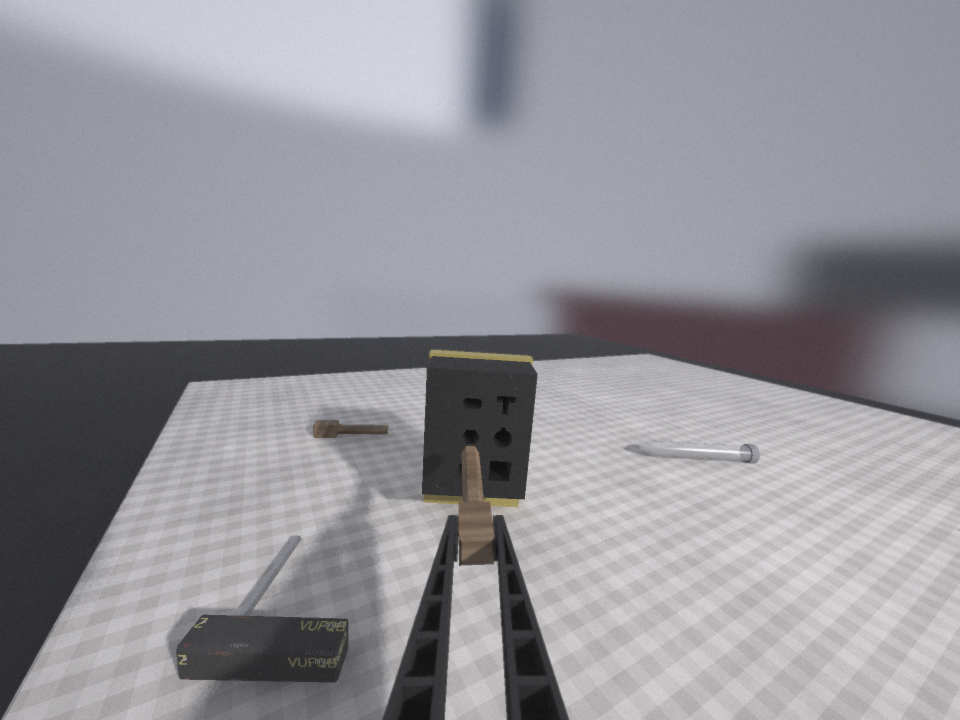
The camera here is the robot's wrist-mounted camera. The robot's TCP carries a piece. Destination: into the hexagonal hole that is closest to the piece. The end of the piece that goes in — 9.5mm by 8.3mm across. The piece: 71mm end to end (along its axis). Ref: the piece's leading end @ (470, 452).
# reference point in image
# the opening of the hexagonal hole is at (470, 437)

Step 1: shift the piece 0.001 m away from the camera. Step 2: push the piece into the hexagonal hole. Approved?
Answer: No. Swing the piece's tail end 2° left and 5° toward the camera, pivoting on its leading end. Twist it 4° clockwise, as seen from its tail end. Then make that move, and slide it straight in.
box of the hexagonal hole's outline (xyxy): [461, 429, 478, 444]
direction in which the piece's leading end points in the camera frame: [-0.06, -0.31, 0.95]
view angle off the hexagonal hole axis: 24°
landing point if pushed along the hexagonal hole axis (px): (470, 435)
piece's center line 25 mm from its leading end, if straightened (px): (469, 475)
